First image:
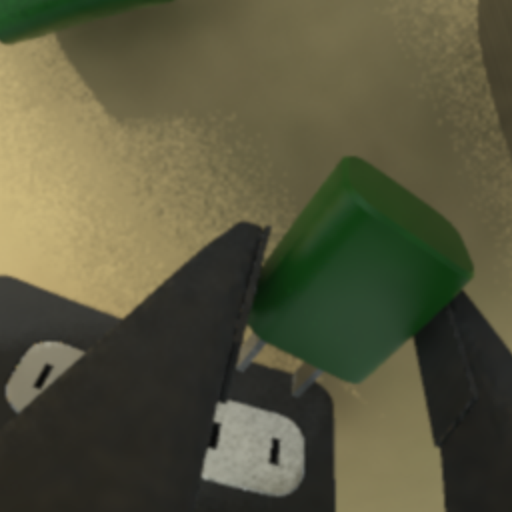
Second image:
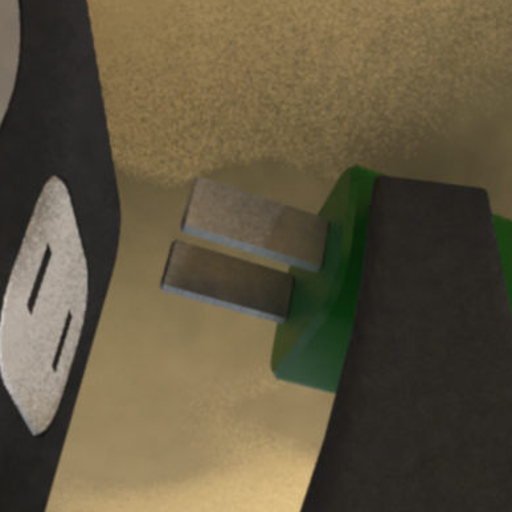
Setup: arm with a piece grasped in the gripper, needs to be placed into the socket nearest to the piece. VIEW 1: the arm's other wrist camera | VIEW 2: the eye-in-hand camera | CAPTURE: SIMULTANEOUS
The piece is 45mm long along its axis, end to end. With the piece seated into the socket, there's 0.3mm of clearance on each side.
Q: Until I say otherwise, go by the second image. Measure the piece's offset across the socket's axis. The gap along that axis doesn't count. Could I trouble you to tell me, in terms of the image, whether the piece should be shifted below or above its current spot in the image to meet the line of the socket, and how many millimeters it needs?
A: Below, 9.8 mm
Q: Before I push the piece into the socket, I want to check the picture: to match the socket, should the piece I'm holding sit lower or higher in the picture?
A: lower
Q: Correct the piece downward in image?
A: Yes
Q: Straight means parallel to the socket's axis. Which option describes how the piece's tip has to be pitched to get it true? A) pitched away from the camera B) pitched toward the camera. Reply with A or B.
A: A
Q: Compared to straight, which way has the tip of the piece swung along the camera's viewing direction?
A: Toward the camera
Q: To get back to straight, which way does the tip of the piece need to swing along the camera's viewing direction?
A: Away from the camera
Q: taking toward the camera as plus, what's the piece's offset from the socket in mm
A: -6.9 mm
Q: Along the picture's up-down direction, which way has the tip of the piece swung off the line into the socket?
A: Upward
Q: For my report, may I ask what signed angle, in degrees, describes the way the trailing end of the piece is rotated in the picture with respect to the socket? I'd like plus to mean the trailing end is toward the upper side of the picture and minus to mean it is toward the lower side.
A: -7°
